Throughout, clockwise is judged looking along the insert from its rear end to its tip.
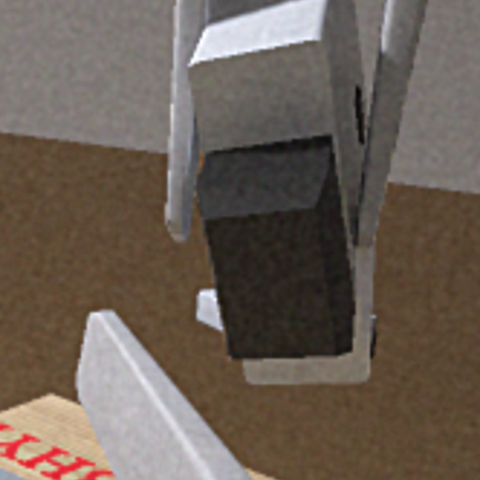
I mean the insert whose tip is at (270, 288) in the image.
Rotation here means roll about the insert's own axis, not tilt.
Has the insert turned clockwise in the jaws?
Yes
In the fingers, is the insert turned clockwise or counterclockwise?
Clockwise
